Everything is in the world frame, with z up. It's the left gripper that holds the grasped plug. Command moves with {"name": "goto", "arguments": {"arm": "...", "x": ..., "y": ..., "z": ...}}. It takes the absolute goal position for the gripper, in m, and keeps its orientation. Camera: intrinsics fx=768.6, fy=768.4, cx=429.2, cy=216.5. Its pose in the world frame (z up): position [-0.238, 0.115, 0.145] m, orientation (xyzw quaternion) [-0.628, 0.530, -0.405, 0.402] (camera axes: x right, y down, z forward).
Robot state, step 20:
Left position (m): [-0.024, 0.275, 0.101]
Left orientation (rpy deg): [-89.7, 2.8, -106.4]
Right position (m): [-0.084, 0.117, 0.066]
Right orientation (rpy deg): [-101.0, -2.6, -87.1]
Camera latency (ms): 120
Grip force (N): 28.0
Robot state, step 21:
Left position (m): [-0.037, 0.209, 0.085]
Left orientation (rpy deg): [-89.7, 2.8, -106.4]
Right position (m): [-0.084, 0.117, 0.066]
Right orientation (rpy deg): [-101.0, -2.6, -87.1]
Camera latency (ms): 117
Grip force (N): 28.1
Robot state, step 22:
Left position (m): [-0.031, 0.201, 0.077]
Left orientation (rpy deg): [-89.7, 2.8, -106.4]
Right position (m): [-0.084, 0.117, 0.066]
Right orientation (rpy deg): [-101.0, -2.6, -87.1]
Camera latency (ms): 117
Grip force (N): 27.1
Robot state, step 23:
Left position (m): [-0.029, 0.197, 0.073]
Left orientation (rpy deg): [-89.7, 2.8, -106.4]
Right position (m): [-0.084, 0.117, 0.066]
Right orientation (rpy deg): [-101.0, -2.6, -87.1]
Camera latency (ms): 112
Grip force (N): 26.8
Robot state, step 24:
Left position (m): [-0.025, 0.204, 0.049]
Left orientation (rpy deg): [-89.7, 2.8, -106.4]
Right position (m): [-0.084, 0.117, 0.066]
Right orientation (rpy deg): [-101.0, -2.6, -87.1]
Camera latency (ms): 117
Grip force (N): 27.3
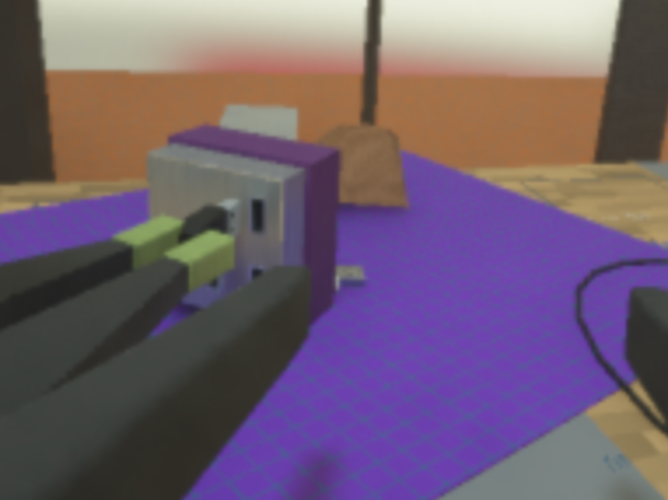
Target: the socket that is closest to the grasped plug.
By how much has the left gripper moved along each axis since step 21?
[0.012, -0.005, -0.036]

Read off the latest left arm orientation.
[-89.7, 2.8, -106.4]

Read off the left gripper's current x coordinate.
-0.025

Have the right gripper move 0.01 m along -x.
{"name": "goto", "arguments": {"arm": "right", "x": -0.094, "y": 0.117, "z": 0.066}}
